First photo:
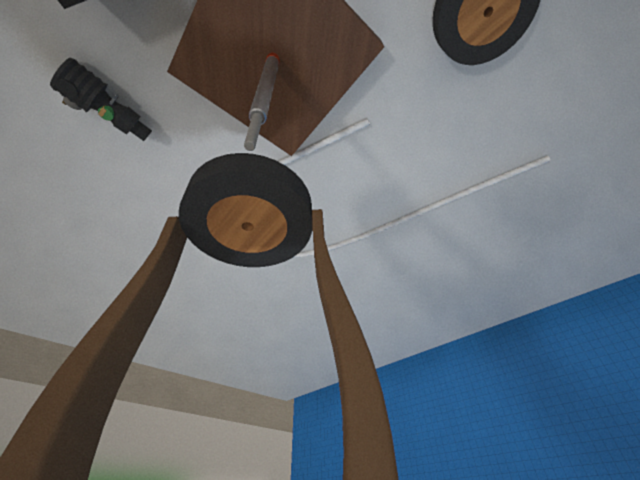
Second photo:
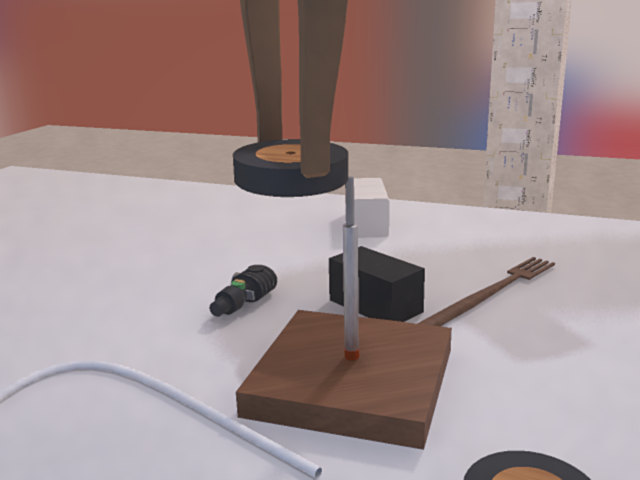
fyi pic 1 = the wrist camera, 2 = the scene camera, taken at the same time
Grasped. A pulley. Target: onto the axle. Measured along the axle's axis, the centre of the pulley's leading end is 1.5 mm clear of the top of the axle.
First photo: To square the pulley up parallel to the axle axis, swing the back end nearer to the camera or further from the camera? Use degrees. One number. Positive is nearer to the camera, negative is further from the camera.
-1

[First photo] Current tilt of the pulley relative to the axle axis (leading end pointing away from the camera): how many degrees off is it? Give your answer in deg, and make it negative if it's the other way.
+1

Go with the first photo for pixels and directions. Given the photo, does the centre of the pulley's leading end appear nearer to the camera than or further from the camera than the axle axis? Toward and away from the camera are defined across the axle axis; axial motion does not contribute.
Further

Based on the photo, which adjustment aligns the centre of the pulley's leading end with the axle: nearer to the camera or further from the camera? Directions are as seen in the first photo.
Nearer
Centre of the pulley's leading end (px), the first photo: [251, 206]
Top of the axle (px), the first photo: [249, 146]
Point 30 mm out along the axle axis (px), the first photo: [236, 195]
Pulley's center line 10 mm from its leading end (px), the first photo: [248, 221]
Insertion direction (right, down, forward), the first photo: [-0.01, -0.73, 0.68]
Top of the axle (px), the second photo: [349, 177]
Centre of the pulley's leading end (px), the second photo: [291, 179]
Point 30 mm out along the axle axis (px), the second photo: [348, 116]
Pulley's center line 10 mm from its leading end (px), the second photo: [290, 159]
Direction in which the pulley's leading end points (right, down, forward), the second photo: [0.01, 0.93, 0.38]
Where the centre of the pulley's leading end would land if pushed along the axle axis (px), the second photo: [291, 182]
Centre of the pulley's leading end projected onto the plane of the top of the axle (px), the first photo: [251, 204]
